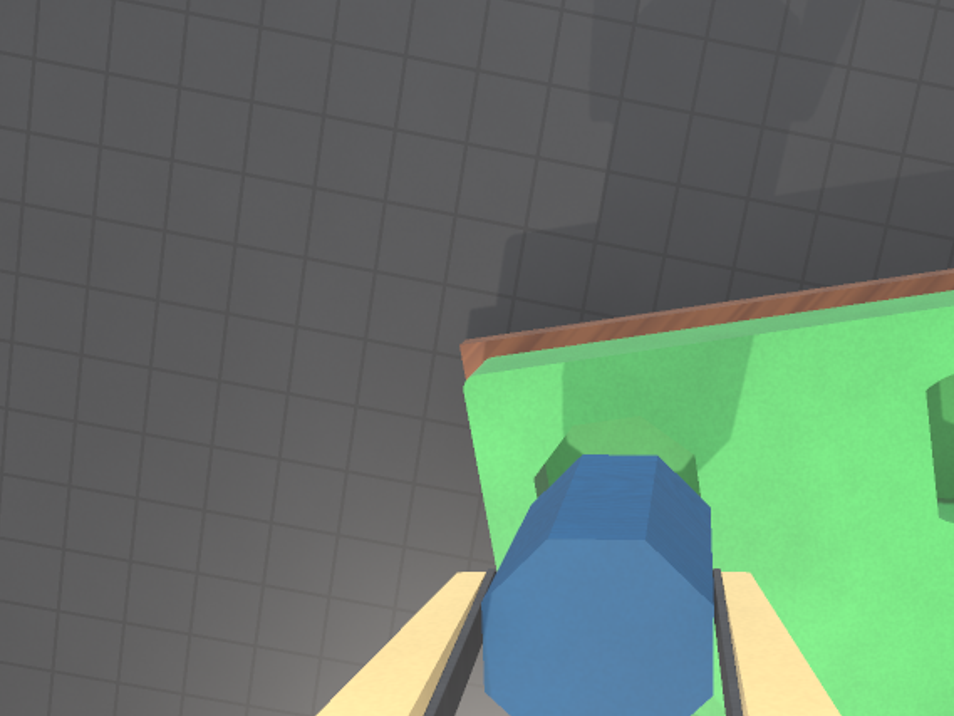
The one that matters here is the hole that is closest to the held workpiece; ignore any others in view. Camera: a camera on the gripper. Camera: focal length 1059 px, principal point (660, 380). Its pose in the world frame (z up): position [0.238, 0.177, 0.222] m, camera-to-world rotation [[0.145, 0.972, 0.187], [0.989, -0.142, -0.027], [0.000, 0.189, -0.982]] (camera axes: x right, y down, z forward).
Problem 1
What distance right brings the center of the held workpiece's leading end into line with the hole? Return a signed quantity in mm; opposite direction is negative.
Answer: -1.2
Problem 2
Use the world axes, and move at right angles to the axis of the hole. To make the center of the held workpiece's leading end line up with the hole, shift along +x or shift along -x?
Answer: -x
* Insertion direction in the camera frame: [0.00, -0.19, 0.98]
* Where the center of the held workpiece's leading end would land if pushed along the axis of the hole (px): (624, 504)
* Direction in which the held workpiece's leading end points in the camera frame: [0.04, -0.19, 0.98]
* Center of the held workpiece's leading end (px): (620, 541)
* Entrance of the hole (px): (619, 499)
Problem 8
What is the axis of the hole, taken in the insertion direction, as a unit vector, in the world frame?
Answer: [0.00, 0.00, -1.00]
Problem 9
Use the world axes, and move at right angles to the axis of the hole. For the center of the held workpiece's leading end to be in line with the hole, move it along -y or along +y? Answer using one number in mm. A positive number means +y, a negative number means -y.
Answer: -0.9
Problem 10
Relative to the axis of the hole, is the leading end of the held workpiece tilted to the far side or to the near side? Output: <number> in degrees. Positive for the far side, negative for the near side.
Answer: -1
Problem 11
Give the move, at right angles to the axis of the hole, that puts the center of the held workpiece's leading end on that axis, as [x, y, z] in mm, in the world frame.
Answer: [-1.2, -0.9, 0.0]
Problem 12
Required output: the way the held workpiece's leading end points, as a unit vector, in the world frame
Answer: [0.00, 0.04, -1.00]
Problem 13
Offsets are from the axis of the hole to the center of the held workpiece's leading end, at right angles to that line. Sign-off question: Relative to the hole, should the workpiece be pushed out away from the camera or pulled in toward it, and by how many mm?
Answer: In toward the camera, 0.9 mm
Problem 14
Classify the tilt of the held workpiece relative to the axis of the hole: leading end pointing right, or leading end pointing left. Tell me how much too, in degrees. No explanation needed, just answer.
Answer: 2° right
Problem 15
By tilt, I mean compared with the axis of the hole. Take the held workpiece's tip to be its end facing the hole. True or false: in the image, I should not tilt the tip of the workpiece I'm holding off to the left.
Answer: False
